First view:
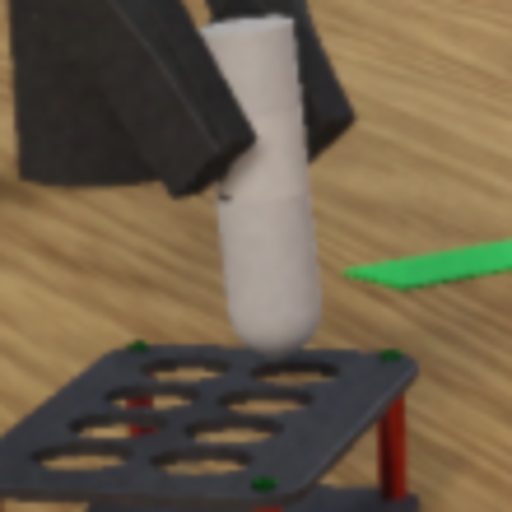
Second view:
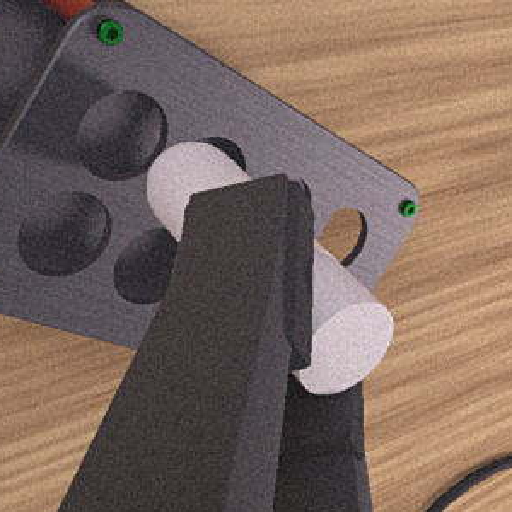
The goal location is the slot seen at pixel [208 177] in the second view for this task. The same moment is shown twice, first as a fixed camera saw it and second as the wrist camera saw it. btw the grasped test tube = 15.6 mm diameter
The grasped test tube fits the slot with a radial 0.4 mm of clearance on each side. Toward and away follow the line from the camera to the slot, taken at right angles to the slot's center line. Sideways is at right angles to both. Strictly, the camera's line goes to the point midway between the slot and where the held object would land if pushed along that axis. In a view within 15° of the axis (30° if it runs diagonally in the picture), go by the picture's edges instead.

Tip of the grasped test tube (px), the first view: [280, 354]
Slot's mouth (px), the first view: [265, 399]
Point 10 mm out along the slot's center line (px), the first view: [263, 339]
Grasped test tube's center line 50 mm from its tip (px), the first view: [247, 50]
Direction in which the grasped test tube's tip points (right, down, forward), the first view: [0.11, 0.92, 0.38]
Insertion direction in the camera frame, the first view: [0.03, 0.92, 0.40]
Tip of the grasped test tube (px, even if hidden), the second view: [174, 167]
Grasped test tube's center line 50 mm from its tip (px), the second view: [332, 333]
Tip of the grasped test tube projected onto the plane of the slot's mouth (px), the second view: [160, 156]
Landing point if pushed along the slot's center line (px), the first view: [281, 383]
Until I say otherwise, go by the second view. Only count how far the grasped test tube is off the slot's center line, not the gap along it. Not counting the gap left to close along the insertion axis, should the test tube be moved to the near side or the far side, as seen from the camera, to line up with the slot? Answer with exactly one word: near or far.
far
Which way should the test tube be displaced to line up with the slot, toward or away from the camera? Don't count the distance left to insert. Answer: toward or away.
away
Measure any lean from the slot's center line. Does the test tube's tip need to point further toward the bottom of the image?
Yes
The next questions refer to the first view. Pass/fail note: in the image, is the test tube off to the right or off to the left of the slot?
Off to the right
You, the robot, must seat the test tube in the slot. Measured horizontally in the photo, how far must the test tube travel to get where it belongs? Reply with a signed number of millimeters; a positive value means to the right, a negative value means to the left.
-2.7 mm
